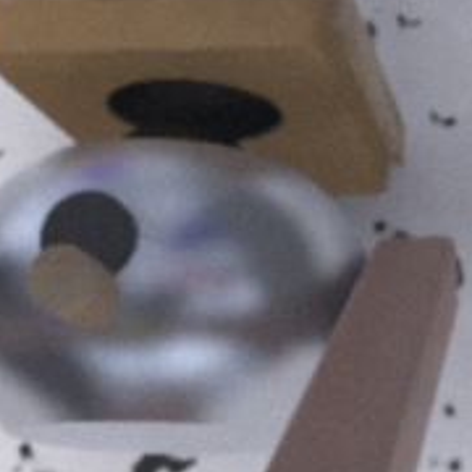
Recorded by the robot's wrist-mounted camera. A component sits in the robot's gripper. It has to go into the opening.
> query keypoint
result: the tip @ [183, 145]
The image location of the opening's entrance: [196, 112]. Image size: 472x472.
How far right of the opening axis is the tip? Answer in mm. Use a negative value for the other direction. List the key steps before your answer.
Tip at [183, 145], opening at [196, 112]
Gap along the axis ≈ 7.3 mm
Pushed straight in, it lands at [187, 97]
Its miss has a component of 10.0 px left
Scale that way ≈ 7.07 px/mm
Offset = 10.0 / 7.07 = 1.4 mm
Answer: -1.4
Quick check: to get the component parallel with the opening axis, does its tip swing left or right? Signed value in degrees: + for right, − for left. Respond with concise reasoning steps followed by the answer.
Tip at [183, 145]
30 mm back along its center line: [166, 352]
If it were straight, that would be at [166, 352]
The difference has a component of 0.4 px right
At about 7.63 px/mm, that's 0.4 / 7.63 = 0.1 mm
Its rear end leans asin(0.1 / 30) = 0° that way
Answer: 0
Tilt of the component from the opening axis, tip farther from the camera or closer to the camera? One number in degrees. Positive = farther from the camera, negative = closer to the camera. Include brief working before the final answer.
Tip at [183, 145]
30 mm back along its center line: [166, 352]
If it were straight, that would be at [166, 352]
The difference has a component of 0.1 px closer to the camera
At about 1.28 px/mm, that's 0.1 / 1.28 = 0.1 mm
Its rear end leans asin(0.1 / 30) = 0° that way
Answer: 0
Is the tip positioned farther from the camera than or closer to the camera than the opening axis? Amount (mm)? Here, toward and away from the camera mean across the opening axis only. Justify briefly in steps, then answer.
Tip at [183, 145], opening at [196, 112]
Gap along the axis ≈ 7.3 mm
Pushed straight in, it lands at [187, 97]
Its miss has a component of 14.5 px closer to the camera
Scale that way ≈ 2.46 px/mm
Offset = 14.5 / 2.46 = 5.9 mm
Answer: Closer, 5.9 mm
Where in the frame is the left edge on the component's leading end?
[124, 139]
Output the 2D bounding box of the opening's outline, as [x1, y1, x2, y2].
[108, 79, 280, 141]
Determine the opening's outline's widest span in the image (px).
173 px
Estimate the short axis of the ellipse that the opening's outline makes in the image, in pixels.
59 px
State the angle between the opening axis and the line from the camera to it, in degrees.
69°
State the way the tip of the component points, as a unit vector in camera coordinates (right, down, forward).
[0.00, -0.96, 0.27]
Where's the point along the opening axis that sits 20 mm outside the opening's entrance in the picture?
[185, 241]
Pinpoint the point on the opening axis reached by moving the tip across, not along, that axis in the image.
[192, 159]
